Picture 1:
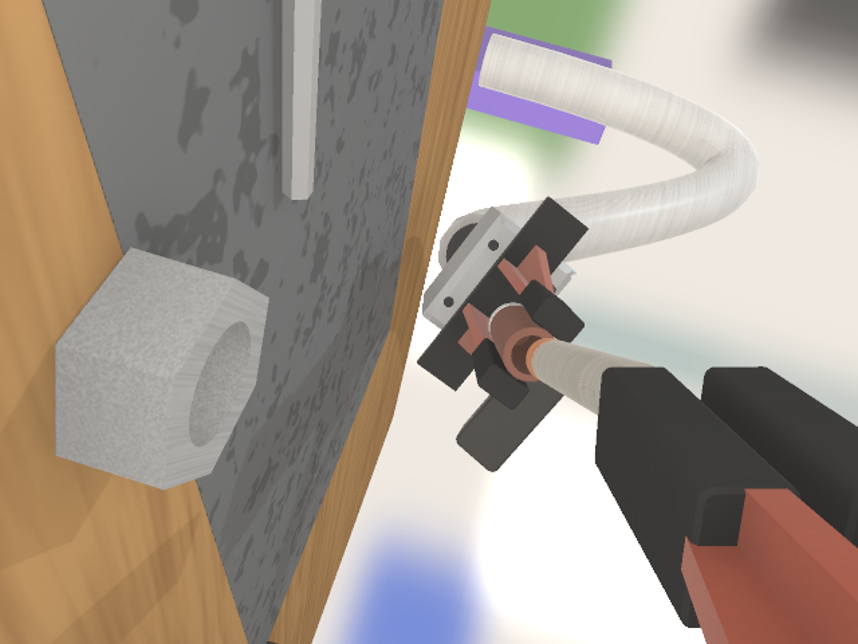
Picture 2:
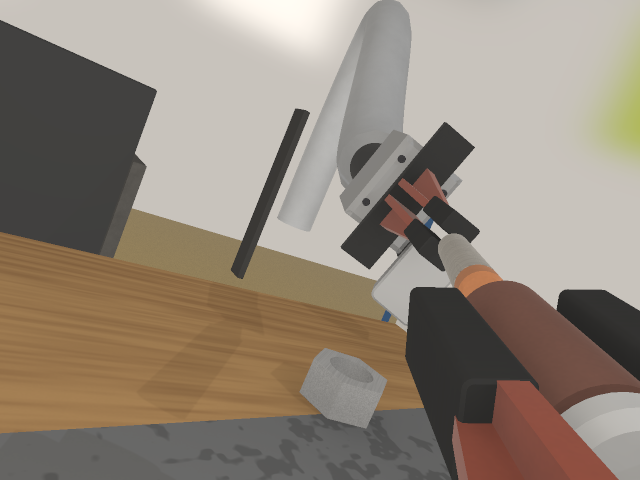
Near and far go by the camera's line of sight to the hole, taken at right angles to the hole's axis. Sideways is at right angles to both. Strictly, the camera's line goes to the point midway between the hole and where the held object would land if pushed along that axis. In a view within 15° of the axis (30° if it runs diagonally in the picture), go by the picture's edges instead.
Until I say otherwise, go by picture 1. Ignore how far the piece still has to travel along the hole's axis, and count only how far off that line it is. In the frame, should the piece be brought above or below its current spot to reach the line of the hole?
Below

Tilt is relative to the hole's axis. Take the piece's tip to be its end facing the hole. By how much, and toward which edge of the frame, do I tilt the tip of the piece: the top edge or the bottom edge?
11° toward the top edge
